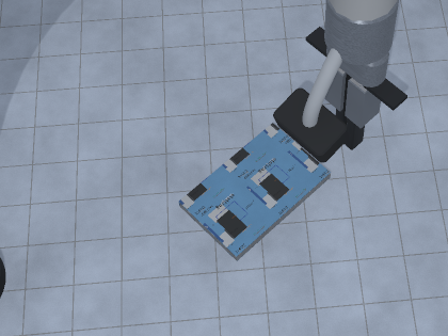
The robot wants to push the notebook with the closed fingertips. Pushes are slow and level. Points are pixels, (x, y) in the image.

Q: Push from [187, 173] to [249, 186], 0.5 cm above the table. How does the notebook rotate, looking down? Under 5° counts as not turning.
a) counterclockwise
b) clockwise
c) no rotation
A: c

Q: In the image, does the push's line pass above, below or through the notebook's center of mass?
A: Through it

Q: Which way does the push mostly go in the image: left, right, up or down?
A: right
